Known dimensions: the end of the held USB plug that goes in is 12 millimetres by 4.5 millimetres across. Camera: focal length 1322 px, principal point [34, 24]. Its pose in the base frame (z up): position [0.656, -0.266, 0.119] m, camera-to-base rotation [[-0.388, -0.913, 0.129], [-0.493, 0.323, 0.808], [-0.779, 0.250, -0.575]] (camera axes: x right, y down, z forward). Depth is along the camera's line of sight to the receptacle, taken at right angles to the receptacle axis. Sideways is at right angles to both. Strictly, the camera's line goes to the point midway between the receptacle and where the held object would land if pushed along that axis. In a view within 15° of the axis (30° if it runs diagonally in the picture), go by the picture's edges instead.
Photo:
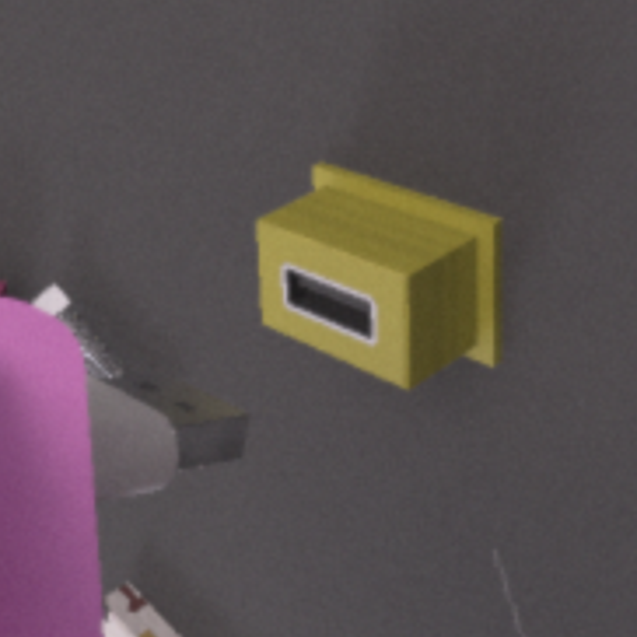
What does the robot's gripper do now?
Tilt the held USB plug's rear end 14 degrees down in the image and 14 degrees farther from the camera, pivoting on its leading end. Move the held USB plug 3.3 mm up in the image and 3.9 mm farther from the camera. Then slide it straight in.

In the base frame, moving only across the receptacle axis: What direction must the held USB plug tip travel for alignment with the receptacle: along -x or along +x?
+x

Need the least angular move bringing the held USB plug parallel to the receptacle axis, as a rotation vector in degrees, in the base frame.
[-11, -17, 0]

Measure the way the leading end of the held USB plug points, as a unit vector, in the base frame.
[-0.29, 0.19, -0.94]

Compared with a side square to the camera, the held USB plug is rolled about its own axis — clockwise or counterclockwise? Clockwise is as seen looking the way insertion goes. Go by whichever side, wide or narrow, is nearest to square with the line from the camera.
Clockwise

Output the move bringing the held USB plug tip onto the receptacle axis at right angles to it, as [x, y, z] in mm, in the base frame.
[2.4, 4.5, 0.0]

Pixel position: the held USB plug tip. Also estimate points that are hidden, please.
[201, 413]

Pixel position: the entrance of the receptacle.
[327, 302]

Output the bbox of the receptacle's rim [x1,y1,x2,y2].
[285, 267, 372, 340]

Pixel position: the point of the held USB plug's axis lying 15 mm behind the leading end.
[92, 429]

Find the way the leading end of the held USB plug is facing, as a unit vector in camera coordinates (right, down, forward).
[0.75, 0.09, 0.65]

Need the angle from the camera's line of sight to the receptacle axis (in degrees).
48 degrees

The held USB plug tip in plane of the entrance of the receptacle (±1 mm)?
No

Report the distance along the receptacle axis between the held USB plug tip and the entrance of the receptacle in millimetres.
25.3 mm

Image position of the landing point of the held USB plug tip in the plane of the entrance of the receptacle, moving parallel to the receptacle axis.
[364, 316]
